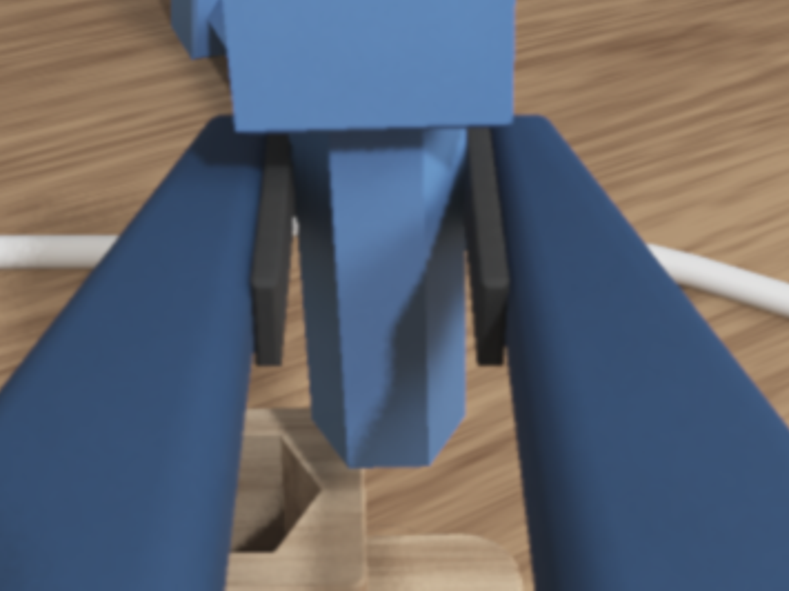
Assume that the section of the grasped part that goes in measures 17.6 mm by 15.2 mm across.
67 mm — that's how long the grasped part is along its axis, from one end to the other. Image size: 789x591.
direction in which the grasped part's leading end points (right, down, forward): [0.03, 0.86, 0.51]
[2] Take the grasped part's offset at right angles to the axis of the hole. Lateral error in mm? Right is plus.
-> 18 mm
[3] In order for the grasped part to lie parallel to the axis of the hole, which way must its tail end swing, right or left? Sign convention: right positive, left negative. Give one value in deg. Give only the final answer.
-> 1.9
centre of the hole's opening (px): (233, 492)
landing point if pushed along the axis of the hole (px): (388, 475)
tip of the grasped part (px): (388, 417)
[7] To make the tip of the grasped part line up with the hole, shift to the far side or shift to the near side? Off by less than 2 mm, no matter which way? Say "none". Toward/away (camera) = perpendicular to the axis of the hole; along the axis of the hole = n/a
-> none
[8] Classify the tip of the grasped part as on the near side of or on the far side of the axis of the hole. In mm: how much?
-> far side, 1 mm
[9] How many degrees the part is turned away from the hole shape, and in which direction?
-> 1.7° clockwise
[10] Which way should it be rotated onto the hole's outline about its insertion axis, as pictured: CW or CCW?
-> CCW
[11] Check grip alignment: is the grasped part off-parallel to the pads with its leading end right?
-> yes
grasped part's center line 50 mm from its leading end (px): (373, 33)
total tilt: 1.9 deg
